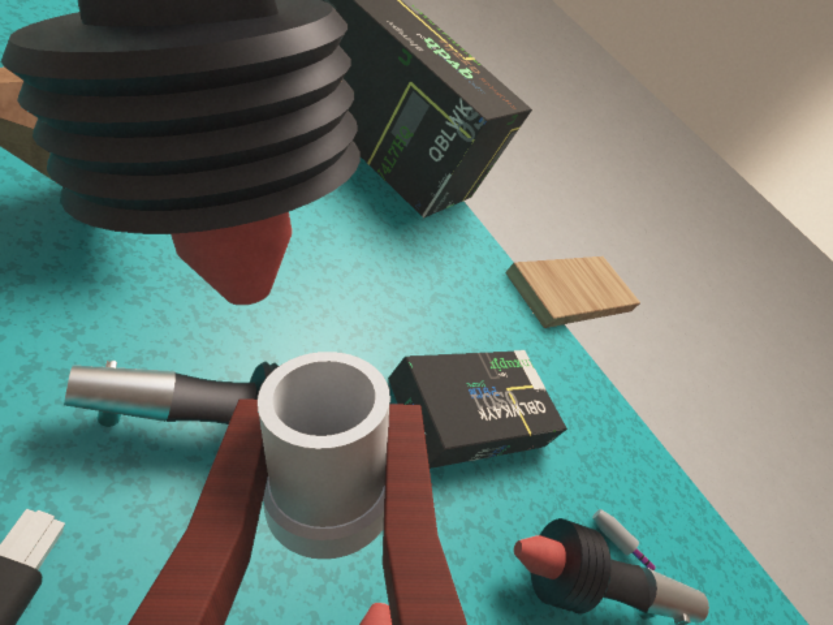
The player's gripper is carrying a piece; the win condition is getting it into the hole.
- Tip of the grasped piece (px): (248, 292)
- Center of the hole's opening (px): (324, 396)
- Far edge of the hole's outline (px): (319, 361)
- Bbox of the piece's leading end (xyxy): [225, 280, 270, 305]
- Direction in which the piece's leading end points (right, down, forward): [0.04, 0.81, 0.58]

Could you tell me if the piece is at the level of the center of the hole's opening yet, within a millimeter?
No
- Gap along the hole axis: 15 mm
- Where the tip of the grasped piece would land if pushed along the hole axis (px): (259, 369)
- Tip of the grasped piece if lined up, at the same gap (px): (321, 318)

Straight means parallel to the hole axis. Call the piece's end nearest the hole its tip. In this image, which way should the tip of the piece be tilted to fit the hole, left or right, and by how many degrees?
Left, 5 degrees

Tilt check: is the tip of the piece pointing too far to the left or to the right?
right

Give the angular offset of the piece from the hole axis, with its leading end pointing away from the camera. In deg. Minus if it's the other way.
-4

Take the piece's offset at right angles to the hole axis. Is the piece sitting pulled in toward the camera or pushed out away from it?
Pushed out away from the camera, 7 mm.

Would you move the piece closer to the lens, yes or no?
Yes

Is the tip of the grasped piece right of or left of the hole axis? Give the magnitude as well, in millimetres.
Left, 9 mm

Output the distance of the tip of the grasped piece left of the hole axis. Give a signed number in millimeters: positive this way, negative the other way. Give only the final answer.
9
